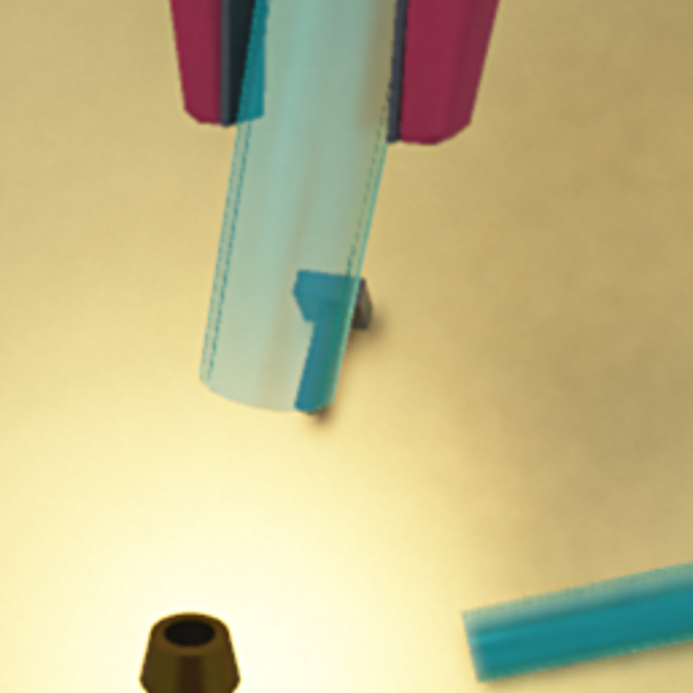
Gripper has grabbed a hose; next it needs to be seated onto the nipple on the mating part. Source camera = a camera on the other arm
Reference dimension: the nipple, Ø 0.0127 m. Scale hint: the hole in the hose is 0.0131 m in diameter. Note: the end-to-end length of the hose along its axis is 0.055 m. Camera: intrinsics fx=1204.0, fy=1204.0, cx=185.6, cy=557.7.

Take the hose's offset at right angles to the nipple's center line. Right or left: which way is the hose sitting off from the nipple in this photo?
right
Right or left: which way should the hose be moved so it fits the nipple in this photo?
left
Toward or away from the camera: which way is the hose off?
Away from the camera
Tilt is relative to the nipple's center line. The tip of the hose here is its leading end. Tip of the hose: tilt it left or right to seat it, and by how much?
Right by 8.5°
